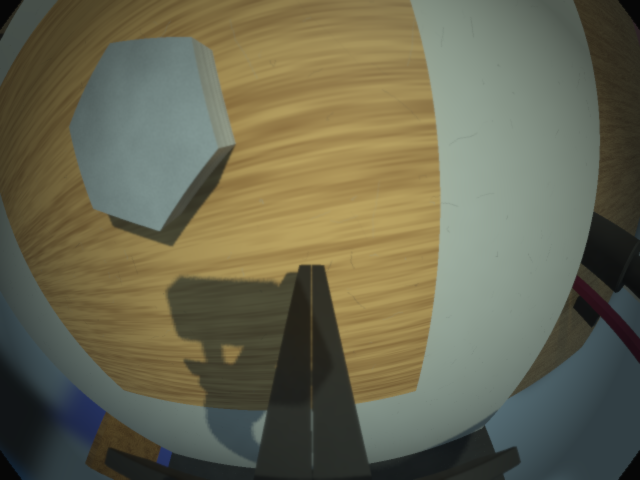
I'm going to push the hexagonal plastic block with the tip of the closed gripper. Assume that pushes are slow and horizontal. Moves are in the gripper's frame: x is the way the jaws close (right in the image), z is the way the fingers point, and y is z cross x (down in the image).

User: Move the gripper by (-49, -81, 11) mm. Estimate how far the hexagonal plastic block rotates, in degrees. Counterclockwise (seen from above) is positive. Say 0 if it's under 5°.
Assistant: 33

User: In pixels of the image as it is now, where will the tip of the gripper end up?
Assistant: (181, 75)

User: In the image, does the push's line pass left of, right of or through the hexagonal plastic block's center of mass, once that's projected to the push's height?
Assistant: Right of it
